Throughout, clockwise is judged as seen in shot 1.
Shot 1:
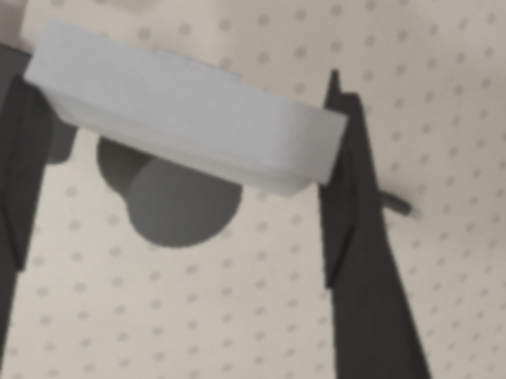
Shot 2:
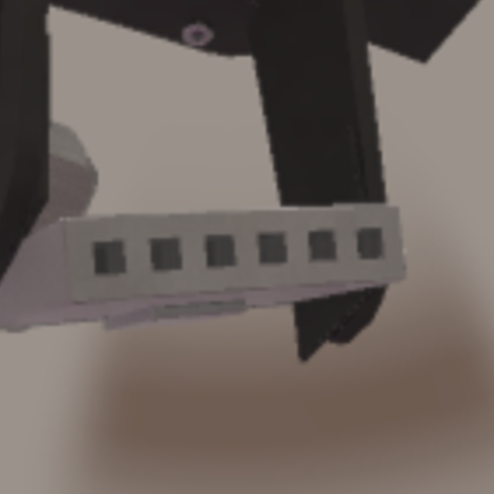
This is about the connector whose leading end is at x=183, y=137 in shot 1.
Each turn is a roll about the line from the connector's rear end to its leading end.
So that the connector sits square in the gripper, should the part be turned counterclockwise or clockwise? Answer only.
counterclockwise

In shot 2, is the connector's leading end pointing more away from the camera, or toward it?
toward

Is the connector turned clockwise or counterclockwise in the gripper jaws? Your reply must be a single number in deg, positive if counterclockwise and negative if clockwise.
-16
